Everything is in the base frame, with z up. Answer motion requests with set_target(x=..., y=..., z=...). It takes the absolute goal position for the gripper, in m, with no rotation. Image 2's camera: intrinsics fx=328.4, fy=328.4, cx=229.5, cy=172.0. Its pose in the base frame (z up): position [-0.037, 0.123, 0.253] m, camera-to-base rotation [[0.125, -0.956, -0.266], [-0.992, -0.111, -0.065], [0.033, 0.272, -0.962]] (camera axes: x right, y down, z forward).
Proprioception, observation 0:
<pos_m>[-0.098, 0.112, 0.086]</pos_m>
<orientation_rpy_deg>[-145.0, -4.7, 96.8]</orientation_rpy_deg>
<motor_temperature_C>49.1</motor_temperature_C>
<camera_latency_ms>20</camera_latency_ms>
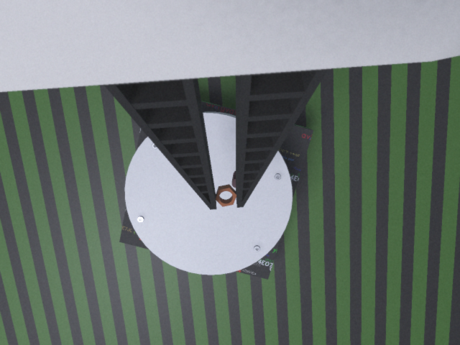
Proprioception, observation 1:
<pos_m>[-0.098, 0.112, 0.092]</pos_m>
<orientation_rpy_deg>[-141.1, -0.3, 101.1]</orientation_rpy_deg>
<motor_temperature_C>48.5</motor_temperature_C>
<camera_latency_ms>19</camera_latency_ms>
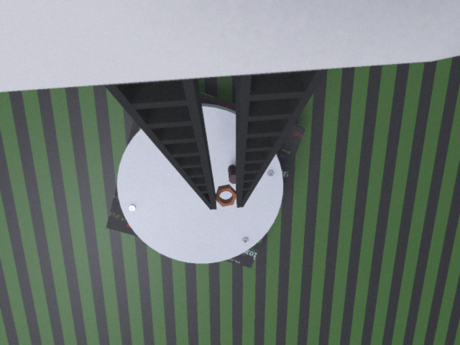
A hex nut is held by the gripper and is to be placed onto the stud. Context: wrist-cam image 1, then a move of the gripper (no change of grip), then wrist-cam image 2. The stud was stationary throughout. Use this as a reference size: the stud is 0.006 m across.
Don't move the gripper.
set_target(x=-0.098, y=0.112, z=0.092)

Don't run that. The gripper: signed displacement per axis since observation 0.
[0.000, 0.000, 0.006]
